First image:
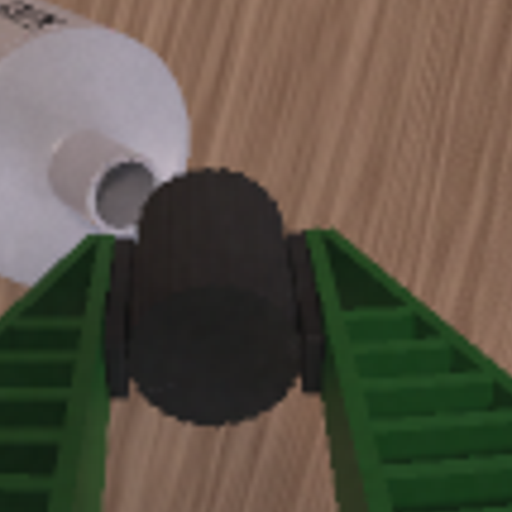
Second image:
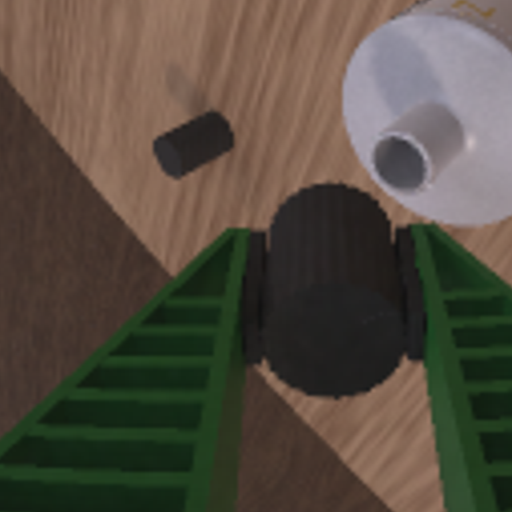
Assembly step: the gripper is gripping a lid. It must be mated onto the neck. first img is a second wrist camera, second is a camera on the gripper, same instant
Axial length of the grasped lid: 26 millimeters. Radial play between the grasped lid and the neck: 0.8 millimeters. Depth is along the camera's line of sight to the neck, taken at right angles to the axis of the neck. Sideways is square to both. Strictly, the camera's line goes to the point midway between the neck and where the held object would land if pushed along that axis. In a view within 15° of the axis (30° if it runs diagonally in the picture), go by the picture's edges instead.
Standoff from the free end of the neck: 21 mm
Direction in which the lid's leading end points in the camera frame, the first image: [-0.04, -0.31, 0.95]
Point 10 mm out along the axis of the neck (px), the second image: (367, 192)
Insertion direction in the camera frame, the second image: [0.50, -0.33, 0.80]
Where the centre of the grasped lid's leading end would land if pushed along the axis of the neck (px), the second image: (398, 174)
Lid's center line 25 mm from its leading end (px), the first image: (214, 351)
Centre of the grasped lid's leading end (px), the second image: (330, 236)
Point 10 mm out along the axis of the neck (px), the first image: (164, 219)
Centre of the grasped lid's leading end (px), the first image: (210, 233)
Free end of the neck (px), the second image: (399, 164)
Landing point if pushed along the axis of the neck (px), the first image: (126, 181)
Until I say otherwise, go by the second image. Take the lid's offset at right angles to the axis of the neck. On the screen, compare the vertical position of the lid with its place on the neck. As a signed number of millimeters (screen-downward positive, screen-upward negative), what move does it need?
-1 mm
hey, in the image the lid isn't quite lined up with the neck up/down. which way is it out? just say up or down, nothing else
down
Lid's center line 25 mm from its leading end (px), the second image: (333, 336)
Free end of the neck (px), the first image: (126, 195)
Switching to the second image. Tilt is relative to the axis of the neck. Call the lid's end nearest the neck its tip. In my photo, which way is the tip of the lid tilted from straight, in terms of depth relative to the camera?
Away from the camera
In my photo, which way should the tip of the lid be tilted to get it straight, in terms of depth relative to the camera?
Toward the camera
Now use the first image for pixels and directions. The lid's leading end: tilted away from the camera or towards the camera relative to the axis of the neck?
Away
